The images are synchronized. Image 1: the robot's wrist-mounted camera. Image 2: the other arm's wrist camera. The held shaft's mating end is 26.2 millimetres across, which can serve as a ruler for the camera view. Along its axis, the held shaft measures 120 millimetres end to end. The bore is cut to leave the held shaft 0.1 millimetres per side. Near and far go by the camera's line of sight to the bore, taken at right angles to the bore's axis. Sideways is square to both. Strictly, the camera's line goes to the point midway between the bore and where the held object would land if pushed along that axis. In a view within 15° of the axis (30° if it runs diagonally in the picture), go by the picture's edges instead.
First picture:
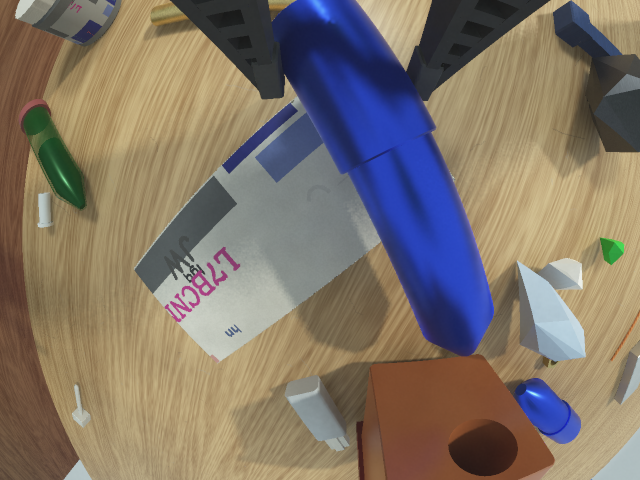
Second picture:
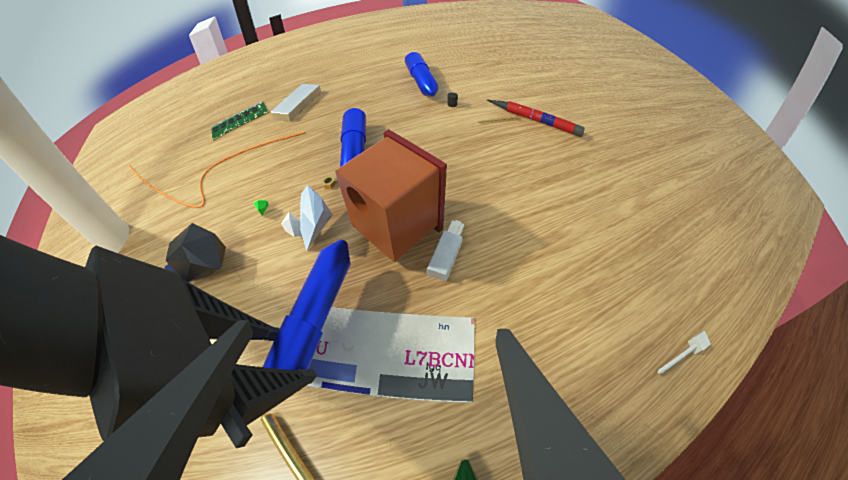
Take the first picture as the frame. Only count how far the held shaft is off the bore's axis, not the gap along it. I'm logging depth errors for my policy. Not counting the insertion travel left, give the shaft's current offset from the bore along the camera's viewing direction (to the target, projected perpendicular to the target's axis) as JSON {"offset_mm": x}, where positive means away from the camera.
{"offset_mm": 19.8}

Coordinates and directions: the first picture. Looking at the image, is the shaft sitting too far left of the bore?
Yes

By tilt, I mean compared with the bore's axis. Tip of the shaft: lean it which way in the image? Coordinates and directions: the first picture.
Left

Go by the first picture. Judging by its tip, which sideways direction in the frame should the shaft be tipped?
Left
